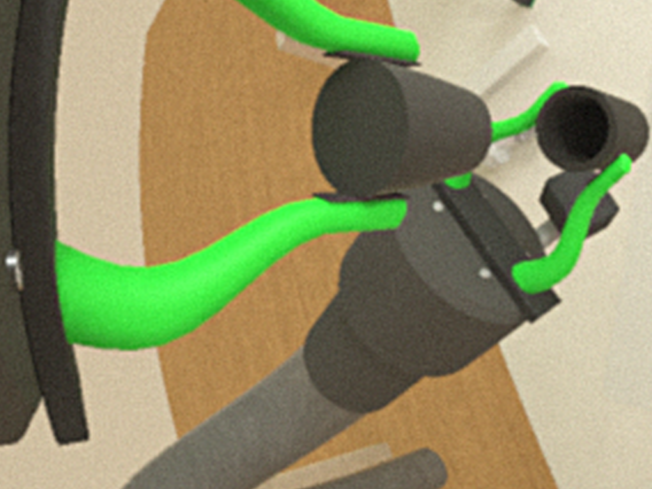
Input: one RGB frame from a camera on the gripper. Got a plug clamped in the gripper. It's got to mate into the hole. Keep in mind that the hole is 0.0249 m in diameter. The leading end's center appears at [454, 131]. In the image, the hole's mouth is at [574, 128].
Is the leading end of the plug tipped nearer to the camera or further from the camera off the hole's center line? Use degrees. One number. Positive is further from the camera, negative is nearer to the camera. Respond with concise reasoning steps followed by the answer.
If it were straight, the plug would be seen about 34° from end-on
It's seen about 34° from end-on
Its tail end leans 34 - 34 = 0°
Answer: 0
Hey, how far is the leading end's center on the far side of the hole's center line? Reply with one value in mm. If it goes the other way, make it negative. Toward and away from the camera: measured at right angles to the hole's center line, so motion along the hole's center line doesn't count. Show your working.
Leading end at [454, 131], hole at [574, 128]
Gap along the axis ≈ 67.3 mm
Pushed straight in, it lands at [562, 137]
Its miss has a component of 11.2 px further from the camera
Scale that way ≈ 2.68 px/mm
Offset = 11.2 / 2.68 = 4.2 mm
Answer: +4.2
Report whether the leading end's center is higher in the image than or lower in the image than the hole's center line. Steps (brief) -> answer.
Leading end at [454, 131], hole at [574, 128]
Gap along the axis ≈ 67.3 mm
Pushed straight in, it lands at [562, 137]
Its miss has a component of 10.3 px toward the bottom of the picture
Scale that way ≈ 2.87 px/mm
Offset = 10.3 / 2.87 = 3.6 mm
Answer: Lower
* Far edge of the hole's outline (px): [542, 125]
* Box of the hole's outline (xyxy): [542, 92, 609, 164]
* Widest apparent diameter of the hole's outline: 71 px
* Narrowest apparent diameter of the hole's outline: 66 px
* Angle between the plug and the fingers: 15°
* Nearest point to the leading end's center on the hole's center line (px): [470, 117]
